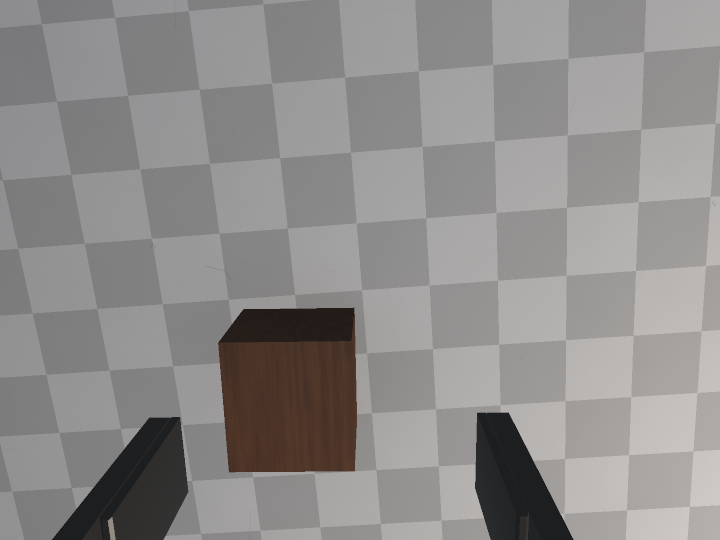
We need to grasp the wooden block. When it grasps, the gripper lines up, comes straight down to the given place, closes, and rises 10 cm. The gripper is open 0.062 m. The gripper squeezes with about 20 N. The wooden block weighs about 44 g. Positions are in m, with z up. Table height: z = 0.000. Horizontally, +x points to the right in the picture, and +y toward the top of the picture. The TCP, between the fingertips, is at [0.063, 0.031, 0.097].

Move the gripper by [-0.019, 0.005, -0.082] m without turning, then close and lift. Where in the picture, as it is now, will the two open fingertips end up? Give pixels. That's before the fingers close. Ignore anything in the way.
[204, 313] and [378, 310]

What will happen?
It's held firmly, and lifts cleanly.

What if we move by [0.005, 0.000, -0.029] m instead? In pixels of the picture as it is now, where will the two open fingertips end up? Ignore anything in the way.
[241, 393] and [475, 389]
